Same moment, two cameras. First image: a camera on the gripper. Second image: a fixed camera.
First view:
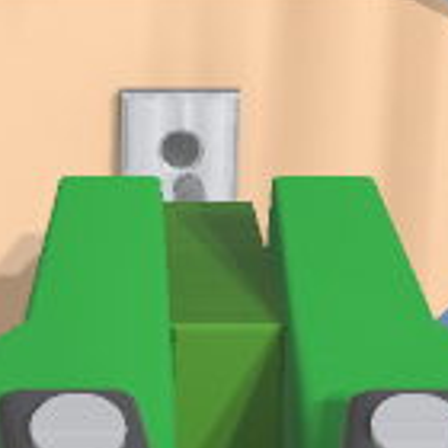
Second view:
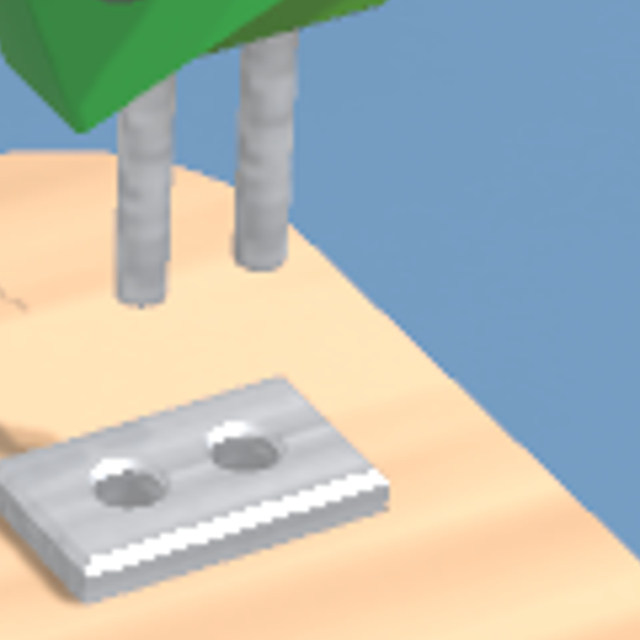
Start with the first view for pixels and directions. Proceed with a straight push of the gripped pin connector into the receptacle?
Yes. It's lined up and straight, so slide it straight in.
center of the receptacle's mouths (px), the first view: (179, 186)
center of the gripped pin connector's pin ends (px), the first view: (187, 224)
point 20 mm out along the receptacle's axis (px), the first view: (199, 290)
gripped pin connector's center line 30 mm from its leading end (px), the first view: (222, 408)
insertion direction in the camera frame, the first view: [0.00, -0.32, 0.95]
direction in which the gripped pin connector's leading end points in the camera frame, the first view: [0.00, -0.32, 0.95]
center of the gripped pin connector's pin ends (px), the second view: (200, 275)
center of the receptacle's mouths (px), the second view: (186, 465)
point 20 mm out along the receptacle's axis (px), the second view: (204, 11)
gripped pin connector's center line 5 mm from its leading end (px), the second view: (204, 161)
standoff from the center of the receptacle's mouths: 9 mm
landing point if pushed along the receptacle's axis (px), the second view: (192, 463)
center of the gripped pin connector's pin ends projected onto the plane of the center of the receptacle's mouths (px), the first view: (179, 183)
